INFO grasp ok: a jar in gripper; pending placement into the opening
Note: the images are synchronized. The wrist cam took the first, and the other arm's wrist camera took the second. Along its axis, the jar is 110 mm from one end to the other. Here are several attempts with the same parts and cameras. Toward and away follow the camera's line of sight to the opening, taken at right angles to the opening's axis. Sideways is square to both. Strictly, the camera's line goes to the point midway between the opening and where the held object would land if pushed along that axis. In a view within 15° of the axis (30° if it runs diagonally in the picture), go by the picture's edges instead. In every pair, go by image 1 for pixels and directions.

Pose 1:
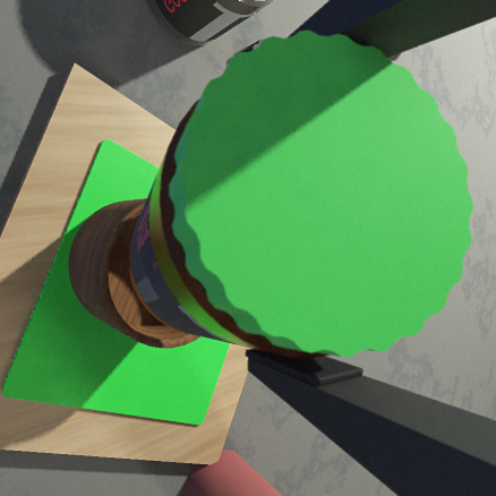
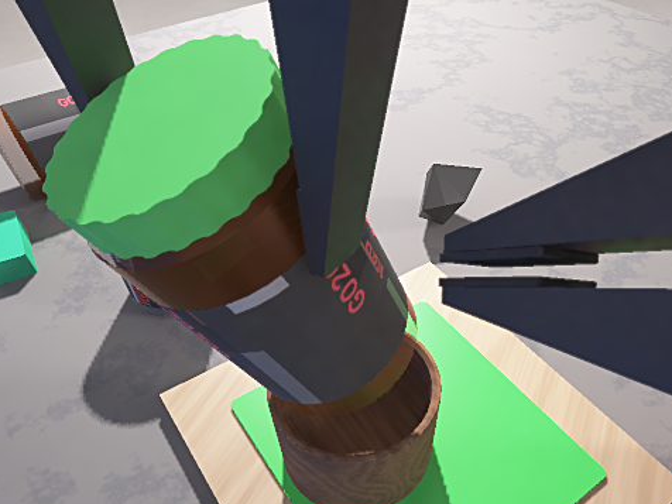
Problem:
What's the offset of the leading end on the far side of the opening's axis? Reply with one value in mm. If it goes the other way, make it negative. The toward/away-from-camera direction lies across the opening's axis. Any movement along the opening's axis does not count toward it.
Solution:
1
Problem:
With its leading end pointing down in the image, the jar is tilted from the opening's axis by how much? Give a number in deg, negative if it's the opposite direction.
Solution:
8
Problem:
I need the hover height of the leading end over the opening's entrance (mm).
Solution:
20

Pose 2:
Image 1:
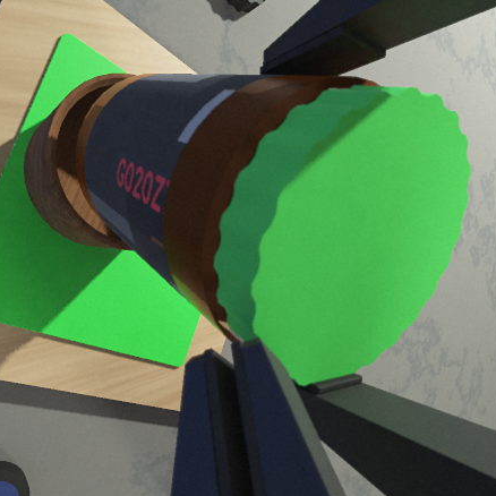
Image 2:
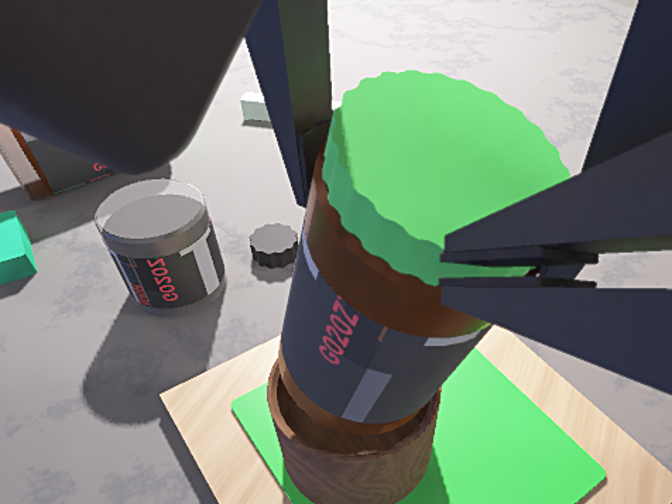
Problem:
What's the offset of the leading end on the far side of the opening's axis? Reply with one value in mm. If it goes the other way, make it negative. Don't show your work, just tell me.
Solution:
2
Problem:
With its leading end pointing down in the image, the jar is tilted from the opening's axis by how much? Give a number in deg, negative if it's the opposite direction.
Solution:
-16
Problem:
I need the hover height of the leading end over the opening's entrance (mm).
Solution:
12

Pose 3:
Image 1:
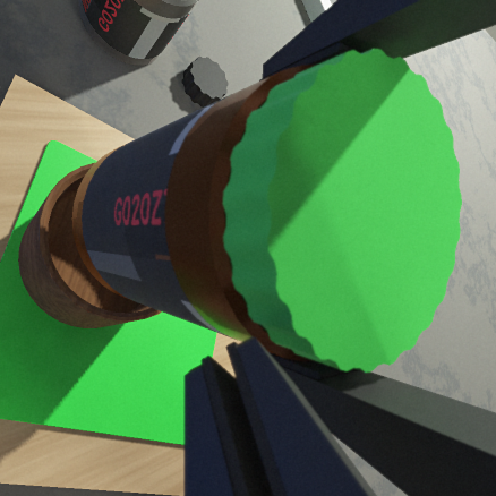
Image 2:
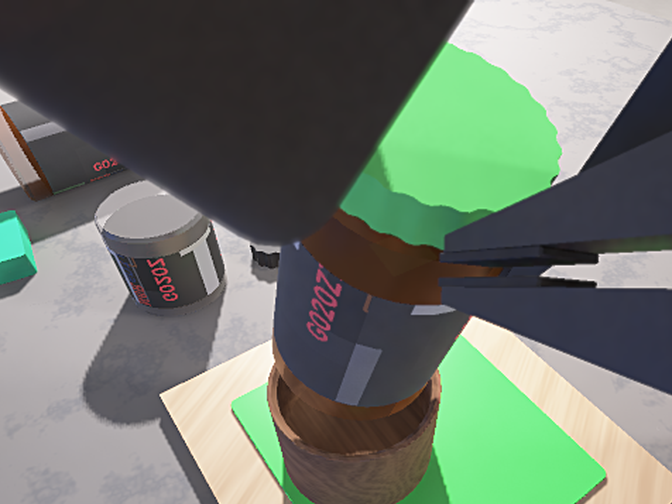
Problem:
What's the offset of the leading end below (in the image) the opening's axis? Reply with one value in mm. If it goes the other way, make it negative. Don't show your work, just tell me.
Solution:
-2
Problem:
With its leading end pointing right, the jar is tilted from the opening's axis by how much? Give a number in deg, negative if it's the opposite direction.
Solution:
-2
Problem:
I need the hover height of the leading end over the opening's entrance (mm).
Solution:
19
